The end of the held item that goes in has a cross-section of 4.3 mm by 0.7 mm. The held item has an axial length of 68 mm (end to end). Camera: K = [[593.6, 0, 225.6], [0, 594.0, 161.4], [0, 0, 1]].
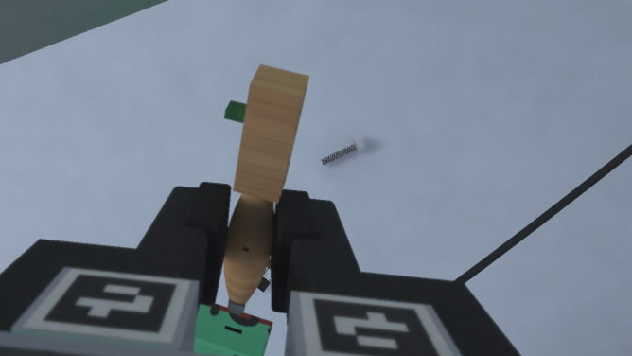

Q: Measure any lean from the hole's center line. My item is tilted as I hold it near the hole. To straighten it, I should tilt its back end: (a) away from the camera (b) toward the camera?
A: b
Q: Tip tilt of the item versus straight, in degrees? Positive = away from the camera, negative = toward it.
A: -5.6°
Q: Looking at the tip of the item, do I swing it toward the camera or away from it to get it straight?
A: Away
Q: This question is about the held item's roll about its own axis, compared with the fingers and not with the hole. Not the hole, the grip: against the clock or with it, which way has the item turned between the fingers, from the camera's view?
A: with
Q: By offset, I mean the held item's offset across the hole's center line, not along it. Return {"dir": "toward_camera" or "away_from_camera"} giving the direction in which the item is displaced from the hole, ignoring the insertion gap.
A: {"dir": "toward_camera"}
